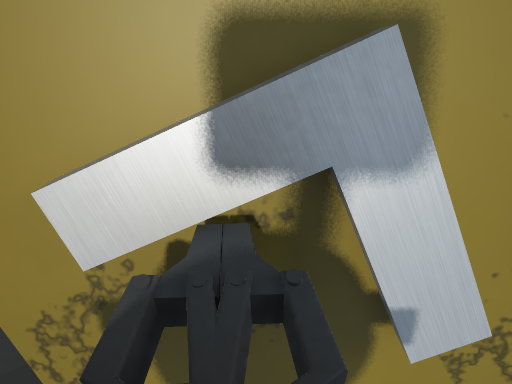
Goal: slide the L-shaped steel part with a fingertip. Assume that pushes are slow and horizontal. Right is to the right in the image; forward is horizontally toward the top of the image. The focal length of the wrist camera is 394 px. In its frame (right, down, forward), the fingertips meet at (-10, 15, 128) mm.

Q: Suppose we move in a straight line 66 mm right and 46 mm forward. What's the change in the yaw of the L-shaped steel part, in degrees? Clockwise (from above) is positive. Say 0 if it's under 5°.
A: 0
